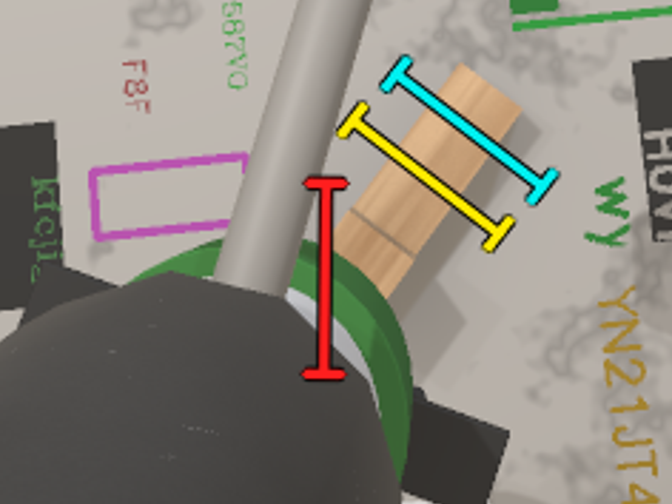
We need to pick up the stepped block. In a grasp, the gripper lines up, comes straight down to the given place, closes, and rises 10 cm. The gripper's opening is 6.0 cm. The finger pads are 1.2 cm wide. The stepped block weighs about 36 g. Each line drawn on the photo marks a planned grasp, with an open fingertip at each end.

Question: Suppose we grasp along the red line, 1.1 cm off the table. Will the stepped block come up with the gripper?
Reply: No
